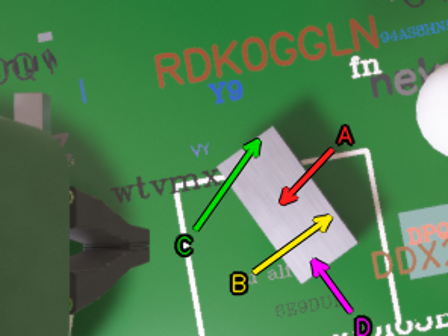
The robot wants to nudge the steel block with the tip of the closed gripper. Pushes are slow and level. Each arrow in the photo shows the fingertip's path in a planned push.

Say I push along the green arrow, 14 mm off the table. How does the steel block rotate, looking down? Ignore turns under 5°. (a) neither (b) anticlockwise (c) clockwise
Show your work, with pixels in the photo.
The push goes from [196, 228] to [257, 141].
In the photo, it goes mostly up.
The center of mass is at [290, 205].
The push's line passes left of the center of mass.
Pushing up, left of the center of mass, turns it clockwise.
Answer: c
